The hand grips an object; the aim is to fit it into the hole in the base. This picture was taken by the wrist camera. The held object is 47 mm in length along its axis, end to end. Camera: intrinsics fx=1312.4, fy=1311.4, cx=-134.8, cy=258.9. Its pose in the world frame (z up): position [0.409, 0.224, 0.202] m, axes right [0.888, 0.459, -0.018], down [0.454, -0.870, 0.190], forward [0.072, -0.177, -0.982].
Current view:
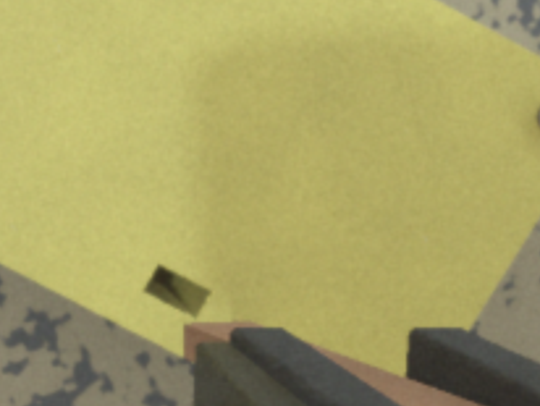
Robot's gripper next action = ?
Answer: Swing the object's tail end 10.0 degrees to the left and 4.1 degrees toward the bottom of the picture, pivoting on its tip. Turn it 27.4 degrees clockwise, as seen from its tail end. Shift the object 2 mm to the right and 1 mm toward the bottom of the picture. Then guide it straight in.

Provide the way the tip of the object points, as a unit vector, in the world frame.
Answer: [-0.12, -0.14, -0.98]

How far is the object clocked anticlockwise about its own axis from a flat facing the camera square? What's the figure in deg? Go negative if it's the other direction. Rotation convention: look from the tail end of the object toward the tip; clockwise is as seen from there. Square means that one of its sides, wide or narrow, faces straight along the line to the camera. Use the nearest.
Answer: 23.3

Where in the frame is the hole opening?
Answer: (177, 291)

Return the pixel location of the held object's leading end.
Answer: (214, 338)

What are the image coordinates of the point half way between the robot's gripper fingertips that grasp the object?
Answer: (342, 399)

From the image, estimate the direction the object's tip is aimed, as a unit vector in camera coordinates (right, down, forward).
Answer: [-0.16, -0.12, 0.98]

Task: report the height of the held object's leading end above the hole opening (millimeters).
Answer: 30 mm

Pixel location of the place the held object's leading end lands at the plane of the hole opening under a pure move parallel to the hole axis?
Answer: (159, 281)

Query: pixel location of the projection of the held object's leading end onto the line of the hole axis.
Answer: (235, 349)
